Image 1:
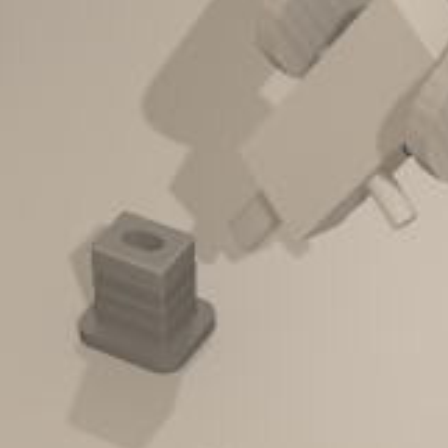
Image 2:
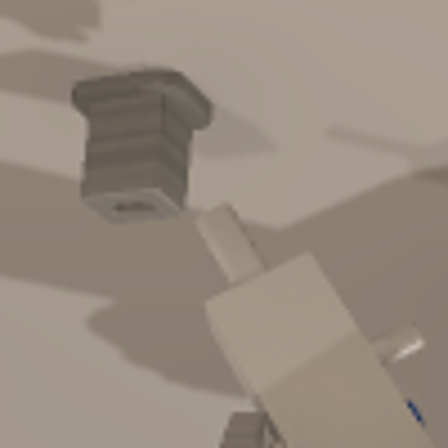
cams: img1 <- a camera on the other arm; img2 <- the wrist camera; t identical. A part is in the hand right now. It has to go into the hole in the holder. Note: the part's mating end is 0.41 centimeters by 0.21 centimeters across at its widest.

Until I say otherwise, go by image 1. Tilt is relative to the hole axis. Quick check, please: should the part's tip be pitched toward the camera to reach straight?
Yes

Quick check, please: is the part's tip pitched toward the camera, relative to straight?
No

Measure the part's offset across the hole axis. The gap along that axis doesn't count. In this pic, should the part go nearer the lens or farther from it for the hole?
Farther

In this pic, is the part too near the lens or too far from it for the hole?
Too near

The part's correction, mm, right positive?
-10.4 mm

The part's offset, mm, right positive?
10.4 mm

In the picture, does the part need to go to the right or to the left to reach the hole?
It needs to go to the left.

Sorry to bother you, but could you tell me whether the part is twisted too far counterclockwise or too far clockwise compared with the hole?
Clockwise

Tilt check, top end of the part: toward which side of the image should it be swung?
Left
